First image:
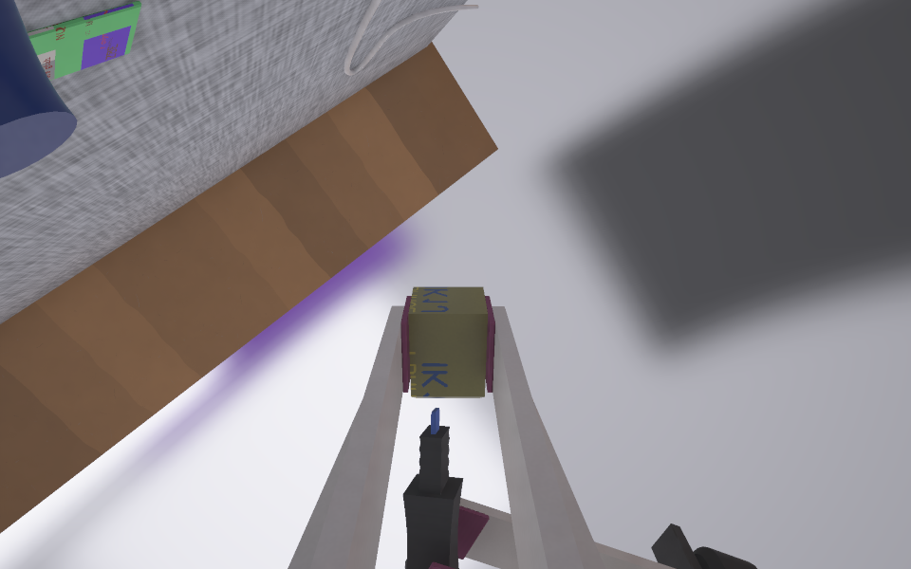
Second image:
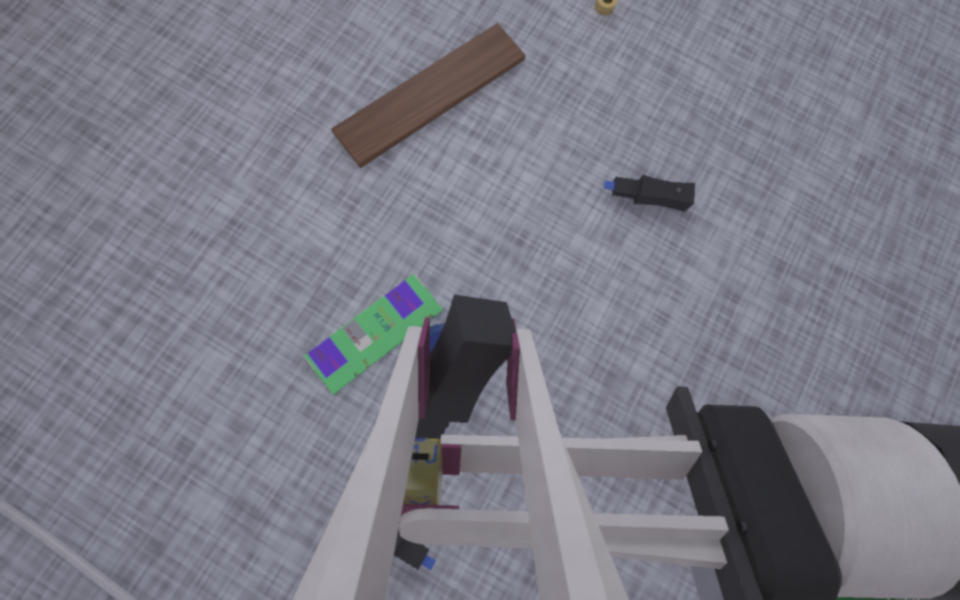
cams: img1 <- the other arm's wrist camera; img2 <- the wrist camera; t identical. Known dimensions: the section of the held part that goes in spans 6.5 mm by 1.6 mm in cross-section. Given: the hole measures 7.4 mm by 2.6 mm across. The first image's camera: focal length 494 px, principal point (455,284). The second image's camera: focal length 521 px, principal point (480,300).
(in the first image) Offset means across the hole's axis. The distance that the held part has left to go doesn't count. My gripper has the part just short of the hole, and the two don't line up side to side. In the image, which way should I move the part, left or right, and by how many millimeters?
Right, 1 mm

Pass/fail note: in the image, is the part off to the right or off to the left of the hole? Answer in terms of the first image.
Off to the left

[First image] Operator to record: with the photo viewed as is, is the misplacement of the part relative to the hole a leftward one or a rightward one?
Leftward

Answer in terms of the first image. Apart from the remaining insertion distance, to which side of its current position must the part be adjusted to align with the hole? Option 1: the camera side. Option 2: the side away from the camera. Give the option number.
1

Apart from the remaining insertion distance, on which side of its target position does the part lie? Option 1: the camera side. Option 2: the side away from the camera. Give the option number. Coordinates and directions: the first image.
2

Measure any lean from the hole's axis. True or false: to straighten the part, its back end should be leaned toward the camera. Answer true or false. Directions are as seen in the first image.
false

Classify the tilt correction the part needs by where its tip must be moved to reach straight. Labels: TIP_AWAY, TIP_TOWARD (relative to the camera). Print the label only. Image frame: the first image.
TIP_TOWARD
